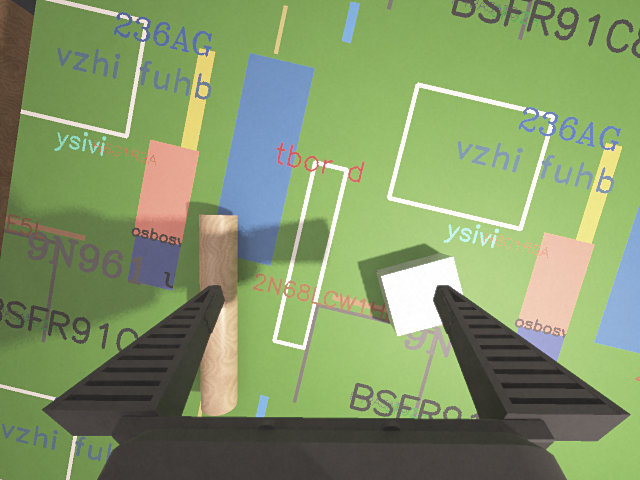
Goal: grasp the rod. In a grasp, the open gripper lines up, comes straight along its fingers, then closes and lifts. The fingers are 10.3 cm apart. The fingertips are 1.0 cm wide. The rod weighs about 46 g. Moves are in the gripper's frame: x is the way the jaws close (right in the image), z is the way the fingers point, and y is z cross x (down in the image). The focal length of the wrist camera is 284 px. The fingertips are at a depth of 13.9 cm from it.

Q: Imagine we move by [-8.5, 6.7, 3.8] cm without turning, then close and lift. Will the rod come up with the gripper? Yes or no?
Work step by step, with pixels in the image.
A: Open fingertips: [144, 320] and [282, 320]
Their height above the table: 1.3 cm
Way in: clear.
The fingers overlap it by 1.8 cm from their tips.
Width at the pads: 2.5 cm
Once gripped, the pads press on it about 5° from head-on.
Weight: about 46 g
Center of mass: [219, 312]
The pads can hold that.
Answer: Yes

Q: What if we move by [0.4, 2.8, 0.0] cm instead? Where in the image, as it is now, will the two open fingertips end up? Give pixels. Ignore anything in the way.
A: [241, 329] and [431, 329]

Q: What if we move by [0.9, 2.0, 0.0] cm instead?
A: [248, 320] and [444, 320]
